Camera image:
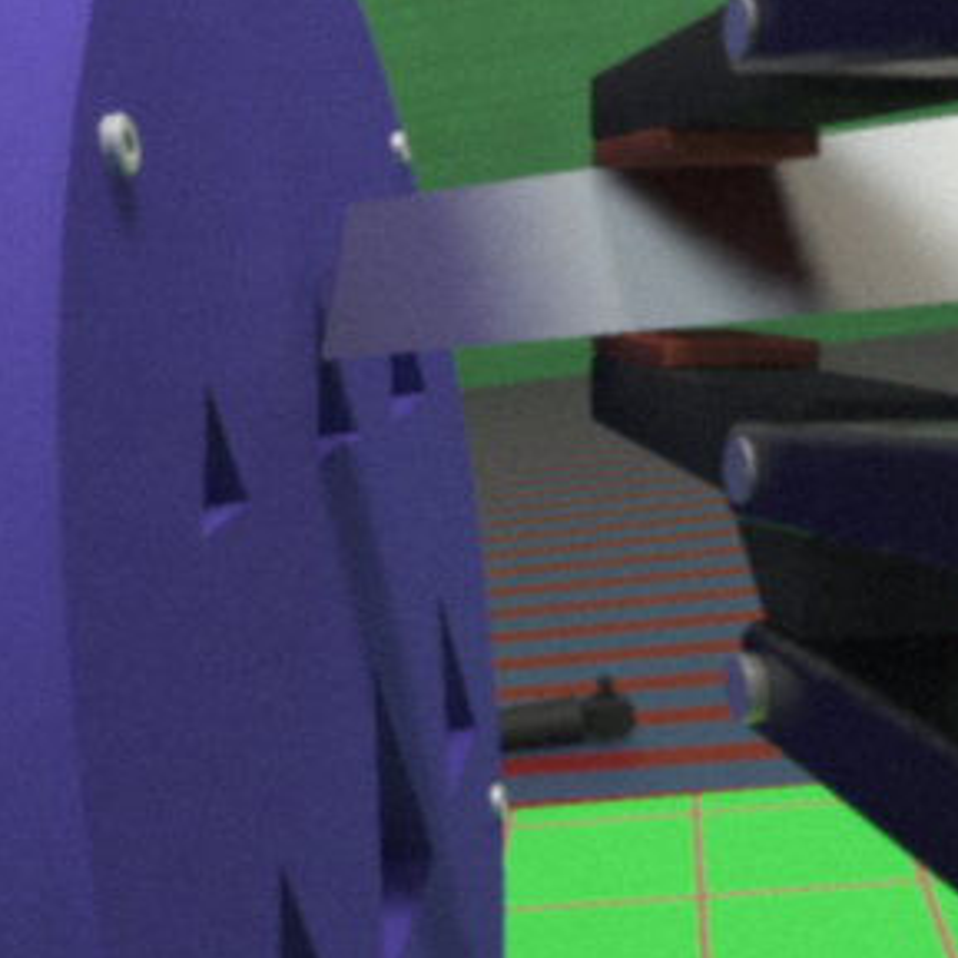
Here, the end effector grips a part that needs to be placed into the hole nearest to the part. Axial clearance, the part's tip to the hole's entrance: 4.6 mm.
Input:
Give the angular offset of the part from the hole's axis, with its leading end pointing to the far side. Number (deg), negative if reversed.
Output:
16

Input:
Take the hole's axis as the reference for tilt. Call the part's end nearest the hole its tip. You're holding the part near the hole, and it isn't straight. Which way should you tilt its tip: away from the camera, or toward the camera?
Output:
toward

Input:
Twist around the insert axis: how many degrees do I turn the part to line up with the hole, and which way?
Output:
4°, counterclockwise

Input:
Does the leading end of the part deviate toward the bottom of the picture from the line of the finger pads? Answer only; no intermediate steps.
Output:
yes

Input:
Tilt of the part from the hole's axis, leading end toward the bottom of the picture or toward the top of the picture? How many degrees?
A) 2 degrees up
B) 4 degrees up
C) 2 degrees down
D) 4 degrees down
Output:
A

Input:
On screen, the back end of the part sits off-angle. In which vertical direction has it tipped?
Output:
Down

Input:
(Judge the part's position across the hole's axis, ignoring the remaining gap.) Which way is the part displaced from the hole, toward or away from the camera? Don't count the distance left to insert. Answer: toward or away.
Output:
toward

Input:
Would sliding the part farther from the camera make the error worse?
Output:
No
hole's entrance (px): (332,396)
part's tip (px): (351,303)
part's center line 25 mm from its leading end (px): (572,279)
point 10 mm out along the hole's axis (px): (422,385)
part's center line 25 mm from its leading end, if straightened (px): (587,271)
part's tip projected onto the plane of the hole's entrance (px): (309,309)
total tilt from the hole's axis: 17 degrees
